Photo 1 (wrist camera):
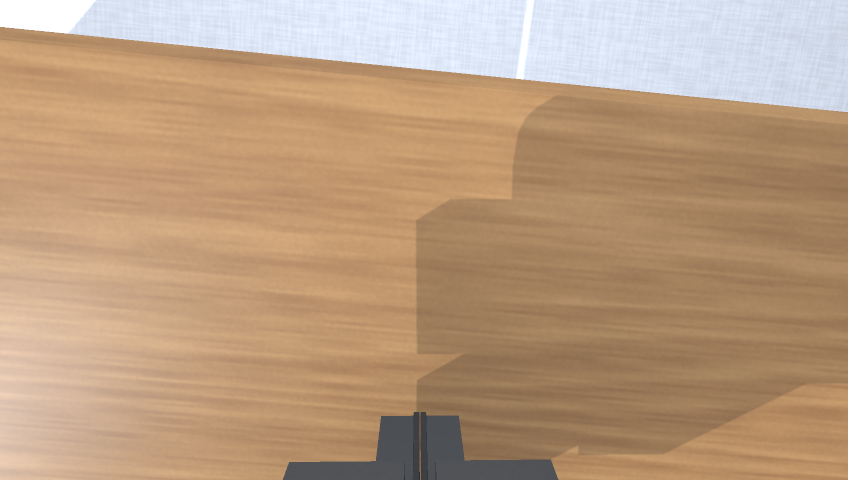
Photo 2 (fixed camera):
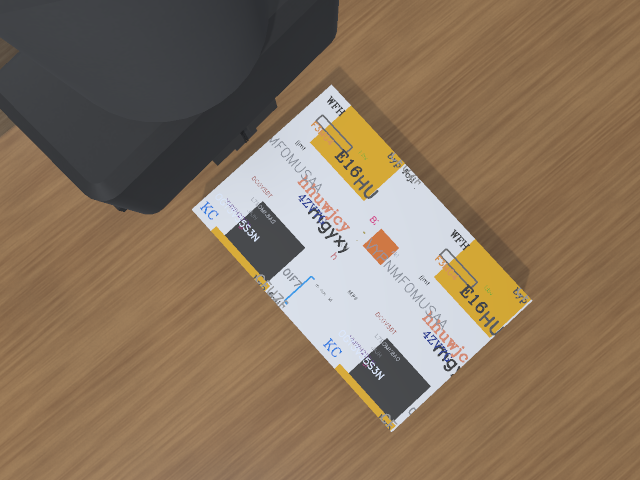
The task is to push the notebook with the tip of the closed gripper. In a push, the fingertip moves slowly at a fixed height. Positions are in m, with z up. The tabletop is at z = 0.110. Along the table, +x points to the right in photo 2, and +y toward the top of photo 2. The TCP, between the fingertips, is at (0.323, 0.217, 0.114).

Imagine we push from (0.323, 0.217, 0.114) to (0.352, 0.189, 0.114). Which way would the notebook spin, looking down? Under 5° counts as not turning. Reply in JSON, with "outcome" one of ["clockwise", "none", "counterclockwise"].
{"outcome": "none"}
